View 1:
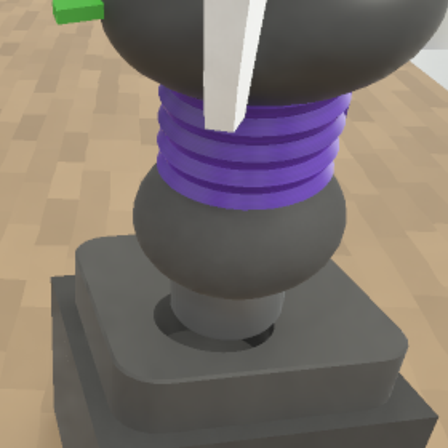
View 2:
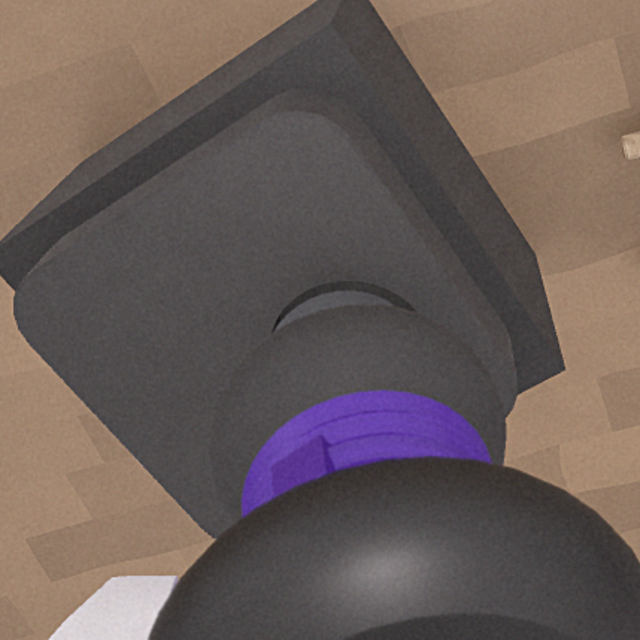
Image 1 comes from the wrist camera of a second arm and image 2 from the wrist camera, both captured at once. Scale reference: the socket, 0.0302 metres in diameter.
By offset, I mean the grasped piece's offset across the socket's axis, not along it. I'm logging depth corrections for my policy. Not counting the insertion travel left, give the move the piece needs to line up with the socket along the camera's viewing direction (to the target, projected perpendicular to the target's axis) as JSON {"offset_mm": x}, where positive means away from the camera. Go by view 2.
{"offset_mm": 2}
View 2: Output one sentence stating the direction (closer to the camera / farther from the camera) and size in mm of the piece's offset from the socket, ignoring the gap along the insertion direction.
The piece is 2 mm closer to the camera.
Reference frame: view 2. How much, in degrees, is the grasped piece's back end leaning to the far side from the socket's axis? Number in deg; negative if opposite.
-2.0
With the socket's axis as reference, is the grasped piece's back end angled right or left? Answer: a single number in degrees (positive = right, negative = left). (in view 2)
10.3
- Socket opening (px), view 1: (213, 317)
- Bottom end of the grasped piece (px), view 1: (224, 303)
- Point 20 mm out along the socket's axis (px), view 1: (224, 245)
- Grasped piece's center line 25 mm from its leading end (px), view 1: (236, 218)
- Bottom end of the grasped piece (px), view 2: (342, 355)
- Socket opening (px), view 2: (350, 354)
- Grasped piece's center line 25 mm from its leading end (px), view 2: (358, 439)
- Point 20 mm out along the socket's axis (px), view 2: (342, 418)
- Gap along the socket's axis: 4 mm
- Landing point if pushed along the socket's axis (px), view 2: (344, 344)
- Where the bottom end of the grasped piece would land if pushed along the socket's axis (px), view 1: (222, 317)
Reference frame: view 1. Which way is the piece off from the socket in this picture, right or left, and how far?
Right, 2 mm
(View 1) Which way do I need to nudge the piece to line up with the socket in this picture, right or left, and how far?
Left, 2 mm
